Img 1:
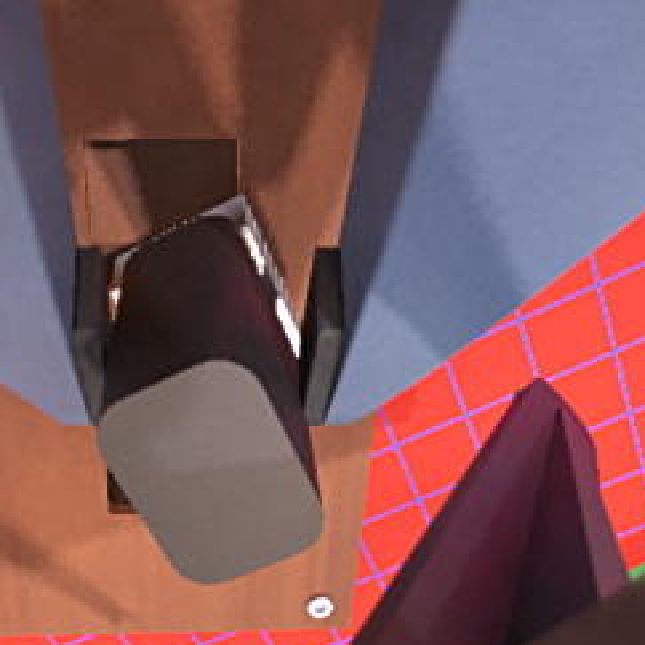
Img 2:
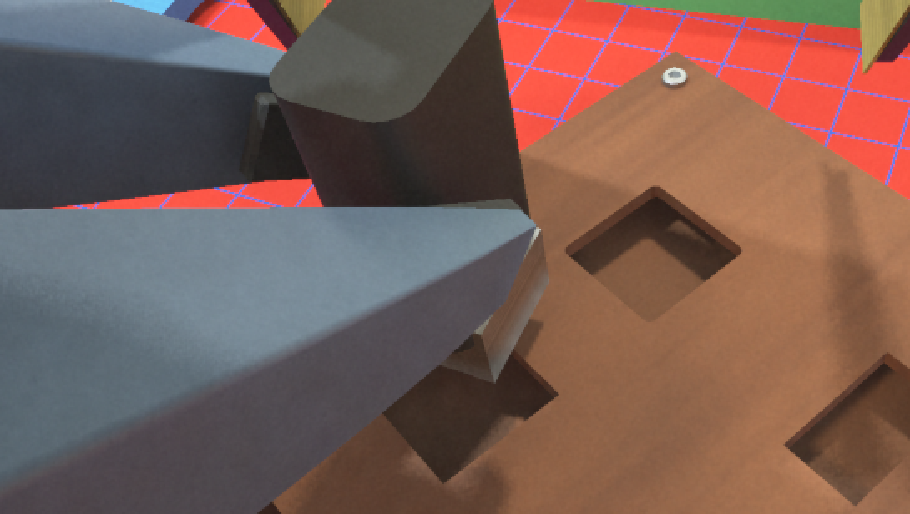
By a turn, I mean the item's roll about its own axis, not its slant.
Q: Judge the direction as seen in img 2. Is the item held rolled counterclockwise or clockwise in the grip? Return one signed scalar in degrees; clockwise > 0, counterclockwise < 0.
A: -26

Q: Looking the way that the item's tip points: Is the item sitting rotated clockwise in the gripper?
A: No

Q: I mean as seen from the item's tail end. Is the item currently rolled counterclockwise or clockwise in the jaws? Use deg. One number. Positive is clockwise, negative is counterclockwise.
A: -26

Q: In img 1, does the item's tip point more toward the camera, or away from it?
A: Away

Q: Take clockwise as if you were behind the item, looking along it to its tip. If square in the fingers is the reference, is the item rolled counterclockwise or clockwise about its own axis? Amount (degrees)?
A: Counterclockwise, 26°
